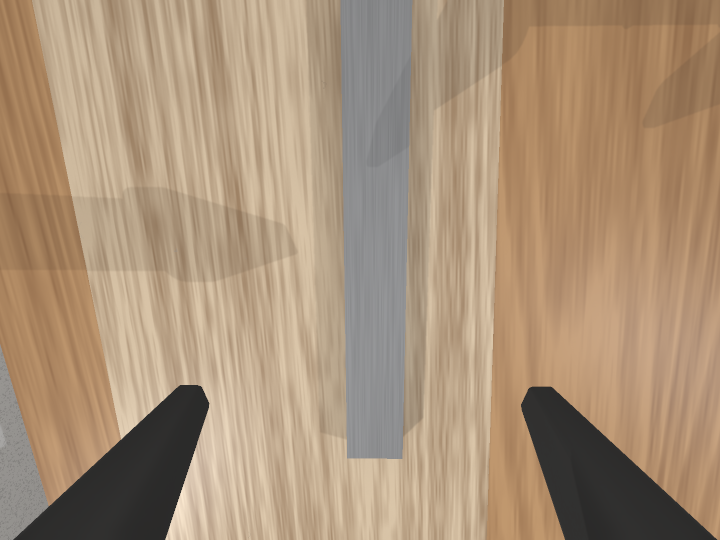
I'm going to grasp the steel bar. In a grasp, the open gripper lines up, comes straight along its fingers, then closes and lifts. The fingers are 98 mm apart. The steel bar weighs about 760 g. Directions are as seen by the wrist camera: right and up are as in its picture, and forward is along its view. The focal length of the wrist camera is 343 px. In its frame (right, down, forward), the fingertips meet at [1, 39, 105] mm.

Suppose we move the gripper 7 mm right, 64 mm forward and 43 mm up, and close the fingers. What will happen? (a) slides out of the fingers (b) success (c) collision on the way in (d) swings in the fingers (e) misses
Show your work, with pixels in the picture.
Open fingertips: [278, 261] and [476, 261]
Their height above the table: 9 mm
Way in: clear.
The fingers overlap it by 9 mm from their tips.
Width at the pads: 30 mm
Once gripped, the pads press on it head-on.
Weight: about 760 g
Center of mass: [374, 253]
The pads can hold that.
Answer: b
